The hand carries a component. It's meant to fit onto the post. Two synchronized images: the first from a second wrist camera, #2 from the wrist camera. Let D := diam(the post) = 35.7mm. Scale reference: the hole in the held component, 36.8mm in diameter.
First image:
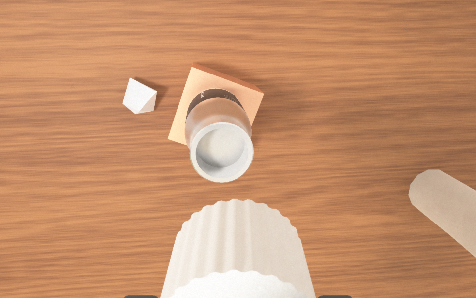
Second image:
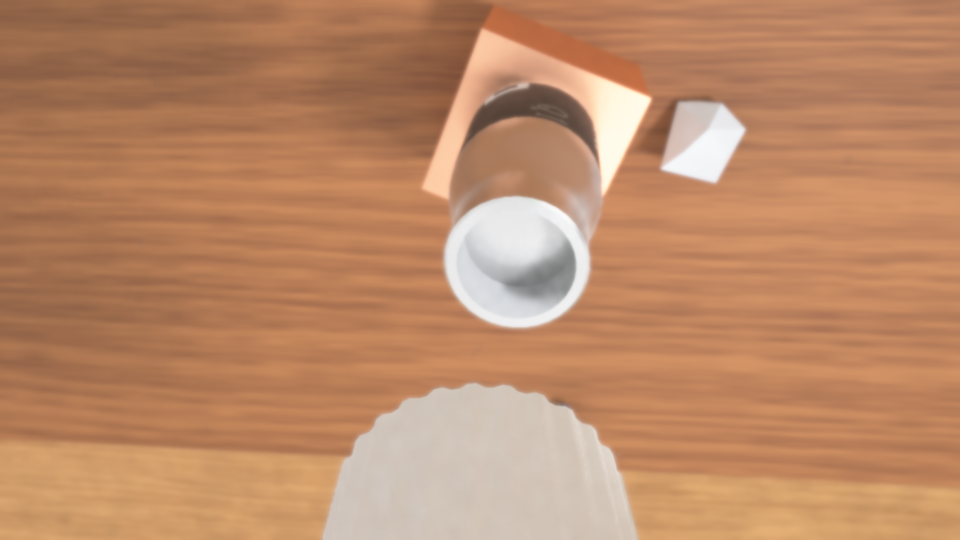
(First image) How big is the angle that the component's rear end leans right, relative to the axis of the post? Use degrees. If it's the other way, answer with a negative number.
-6

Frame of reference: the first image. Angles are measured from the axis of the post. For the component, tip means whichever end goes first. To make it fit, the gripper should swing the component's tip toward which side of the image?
Left

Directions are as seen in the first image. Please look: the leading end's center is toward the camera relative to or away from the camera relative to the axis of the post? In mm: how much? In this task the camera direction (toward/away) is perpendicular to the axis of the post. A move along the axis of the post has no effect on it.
5 mm away

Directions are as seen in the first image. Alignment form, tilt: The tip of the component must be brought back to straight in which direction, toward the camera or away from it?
The tip must be brought back 4° away from the camera.

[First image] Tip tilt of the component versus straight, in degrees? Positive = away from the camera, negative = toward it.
-4°

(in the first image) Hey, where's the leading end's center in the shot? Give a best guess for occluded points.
(237, 254)

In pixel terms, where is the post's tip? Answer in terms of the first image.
(222, 153)

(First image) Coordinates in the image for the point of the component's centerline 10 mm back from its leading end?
(237, 276)

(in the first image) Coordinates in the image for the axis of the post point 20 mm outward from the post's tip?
(224, 166)

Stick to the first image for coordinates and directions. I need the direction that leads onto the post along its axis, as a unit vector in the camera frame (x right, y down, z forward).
[-0.10, -0.30, 0.95]

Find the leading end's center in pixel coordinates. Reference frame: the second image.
(480, 510)

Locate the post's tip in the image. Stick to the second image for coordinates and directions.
(516, 266)

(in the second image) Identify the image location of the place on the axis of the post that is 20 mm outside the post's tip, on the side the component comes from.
(510, 305)

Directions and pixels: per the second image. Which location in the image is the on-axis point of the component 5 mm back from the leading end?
(480, 533)

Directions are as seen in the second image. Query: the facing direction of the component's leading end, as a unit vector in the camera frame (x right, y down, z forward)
[0.00, -0.37, 0.93]

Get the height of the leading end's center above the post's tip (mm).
90

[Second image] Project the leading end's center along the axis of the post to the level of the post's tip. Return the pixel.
(516, 248)

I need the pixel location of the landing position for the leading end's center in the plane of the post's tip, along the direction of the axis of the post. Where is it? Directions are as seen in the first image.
(222, 162)
